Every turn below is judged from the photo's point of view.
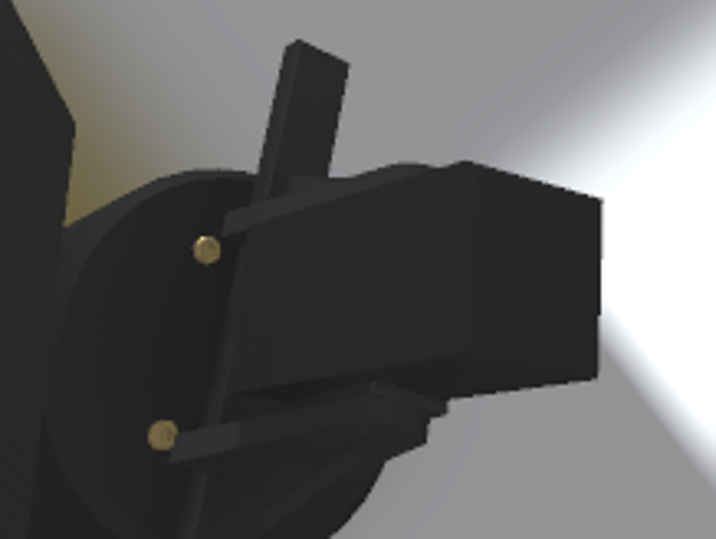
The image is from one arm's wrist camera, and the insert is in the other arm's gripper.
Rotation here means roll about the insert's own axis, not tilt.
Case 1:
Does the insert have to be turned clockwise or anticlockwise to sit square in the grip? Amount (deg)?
9 degrees clockwise
